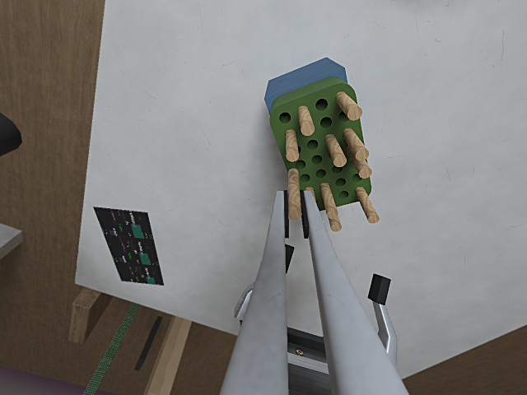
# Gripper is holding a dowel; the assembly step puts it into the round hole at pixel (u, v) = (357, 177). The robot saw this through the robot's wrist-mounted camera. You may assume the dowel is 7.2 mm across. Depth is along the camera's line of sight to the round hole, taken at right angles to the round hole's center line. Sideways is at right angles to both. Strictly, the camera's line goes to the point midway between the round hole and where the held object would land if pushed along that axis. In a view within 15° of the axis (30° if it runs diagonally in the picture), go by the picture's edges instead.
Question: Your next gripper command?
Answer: Swing the dowel's tail end 3° away from the camera, pivoting on its tip. Move the dowel 41.8 mm right and 24.8 mm away from the camera. Then slide it straight in.
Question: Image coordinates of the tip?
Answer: (293, 172)
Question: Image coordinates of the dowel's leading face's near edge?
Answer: (291, 168)
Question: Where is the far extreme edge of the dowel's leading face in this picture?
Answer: (294, 177)
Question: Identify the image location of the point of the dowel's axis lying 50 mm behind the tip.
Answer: (294, 214)
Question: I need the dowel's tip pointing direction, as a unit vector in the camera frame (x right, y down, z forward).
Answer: [0.09, -0.51, 0.85]
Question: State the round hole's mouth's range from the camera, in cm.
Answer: 19.6 cm
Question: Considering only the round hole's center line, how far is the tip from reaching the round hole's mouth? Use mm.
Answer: 7.9 mm
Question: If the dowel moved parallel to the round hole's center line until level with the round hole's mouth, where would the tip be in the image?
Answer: (292, 167)
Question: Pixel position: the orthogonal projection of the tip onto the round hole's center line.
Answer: (359, 183)
